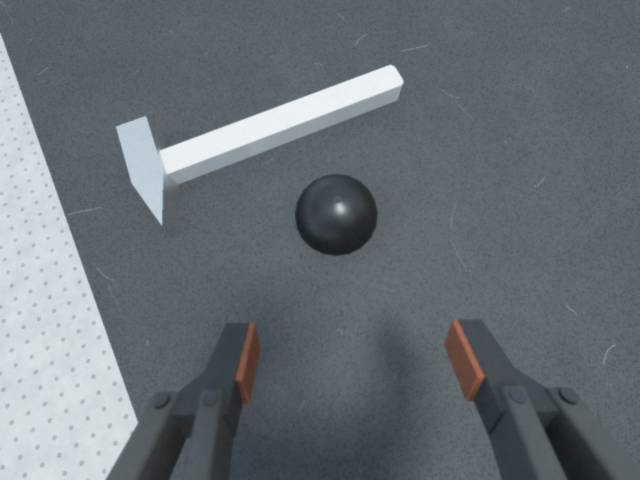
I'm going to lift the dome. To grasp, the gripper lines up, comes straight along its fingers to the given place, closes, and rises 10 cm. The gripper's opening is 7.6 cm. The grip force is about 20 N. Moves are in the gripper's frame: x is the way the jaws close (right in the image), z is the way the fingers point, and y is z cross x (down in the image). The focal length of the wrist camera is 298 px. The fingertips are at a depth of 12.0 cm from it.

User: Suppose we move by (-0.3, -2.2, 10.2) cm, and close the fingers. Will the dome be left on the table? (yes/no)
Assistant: yes
